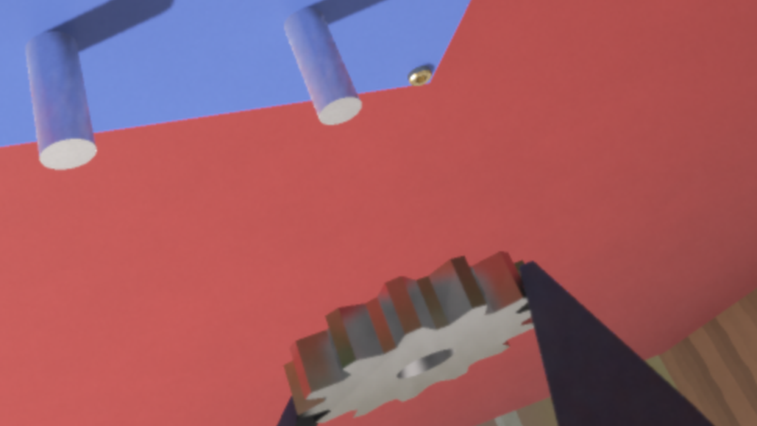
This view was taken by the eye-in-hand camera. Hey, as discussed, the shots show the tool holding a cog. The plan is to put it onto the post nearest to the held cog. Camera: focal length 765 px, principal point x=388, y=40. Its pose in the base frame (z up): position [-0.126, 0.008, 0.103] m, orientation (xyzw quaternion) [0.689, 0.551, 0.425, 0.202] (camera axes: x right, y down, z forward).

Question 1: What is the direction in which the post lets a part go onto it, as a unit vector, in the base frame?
[0.00, 0.00, -1.00]
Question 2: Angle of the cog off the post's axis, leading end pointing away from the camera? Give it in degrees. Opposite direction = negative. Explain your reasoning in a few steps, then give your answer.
Leading end at x=407, y=317
10 mm back along its center line: x=429, y=373
If it were straight, that would be at x=429, y=373
The difference has a component of 0.0 px away from the camera
At about 1.24 px/mm, that's 0.0 / 1.24 = 0.0 mm
Its tail end leans asin(0.0 / 10) = 0° that way
So: 0
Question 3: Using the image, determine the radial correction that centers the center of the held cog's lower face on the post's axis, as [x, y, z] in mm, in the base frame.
[-1.2, 2.8, 0.0]
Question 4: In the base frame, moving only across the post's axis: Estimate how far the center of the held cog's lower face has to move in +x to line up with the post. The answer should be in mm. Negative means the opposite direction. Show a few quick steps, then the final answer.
Move right ≈ 2.9 mm, along [-0.11, 0.99, 0.00]
Move away from the camera ≈ -0.9 mm, along [0.99, 0.11, 0.00]
x: 2.9 × -0.11 + -0.9 × 0.99 = -1.2 mm
So: -1.2
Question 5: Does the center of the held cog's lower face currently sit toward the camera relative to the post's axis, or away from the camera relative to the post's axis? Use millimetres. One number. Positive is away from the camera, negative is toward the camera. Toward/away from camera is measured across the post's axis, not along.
0.9
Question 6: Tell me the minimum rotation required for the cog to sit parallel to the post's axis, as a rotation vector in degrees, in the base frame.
[0, 0, 0]
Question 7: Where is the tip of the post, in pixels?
x=340, y=111
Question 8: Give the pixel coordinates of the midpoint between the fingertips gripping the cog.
x=416, y=336
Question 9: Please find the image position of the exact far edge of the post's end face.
x=344, y=121
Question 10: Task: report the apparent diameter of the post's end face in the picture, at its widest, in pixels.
45 px
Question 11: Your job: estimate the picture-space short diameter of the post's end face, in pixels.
23 px
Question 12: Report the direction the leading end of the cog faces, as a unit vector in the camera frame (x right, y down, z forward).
[-0.36, -0.75, 0.56]
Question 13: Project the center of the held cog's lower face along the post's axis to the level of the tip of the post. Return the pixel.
x=328, y=118
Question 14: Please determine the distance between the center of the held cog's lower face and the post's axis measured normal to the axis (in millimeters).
3.1 mm
